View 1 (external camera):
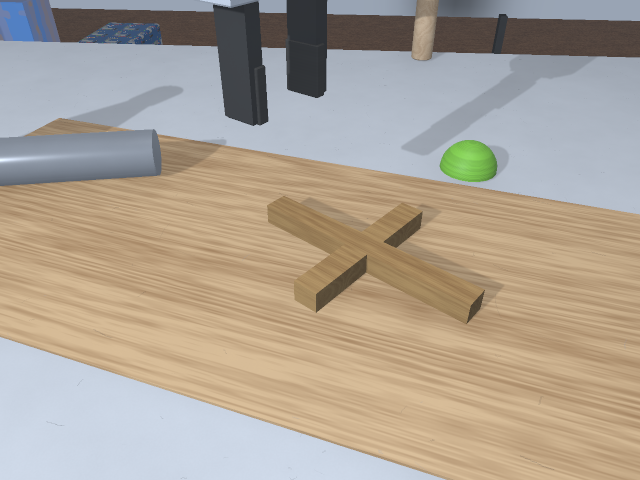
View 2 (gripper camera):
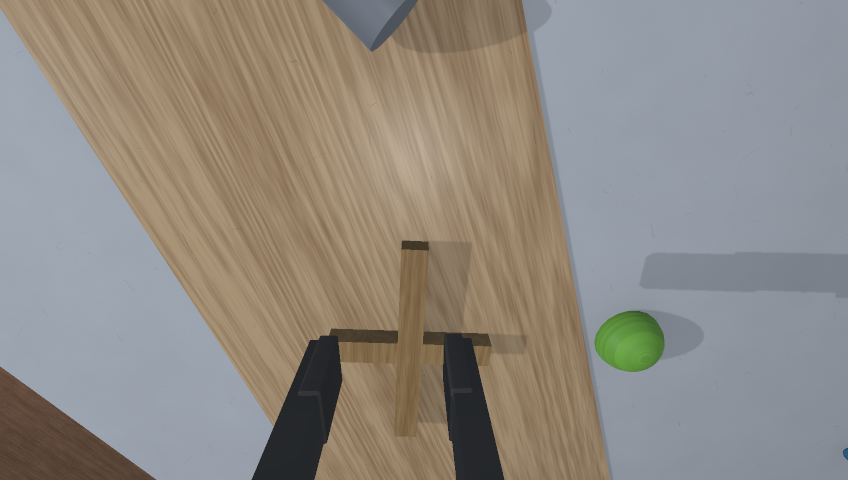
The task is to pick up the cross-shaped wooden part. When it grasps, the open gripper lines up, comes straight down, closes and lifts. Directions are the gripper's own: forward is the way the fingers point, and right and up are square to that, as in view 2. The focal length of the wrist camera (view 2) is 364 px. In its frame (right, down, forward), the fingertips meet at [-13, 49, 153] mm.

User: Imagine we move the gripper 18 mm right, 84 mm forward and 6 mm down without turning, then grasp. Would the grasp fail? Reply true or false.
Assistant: false
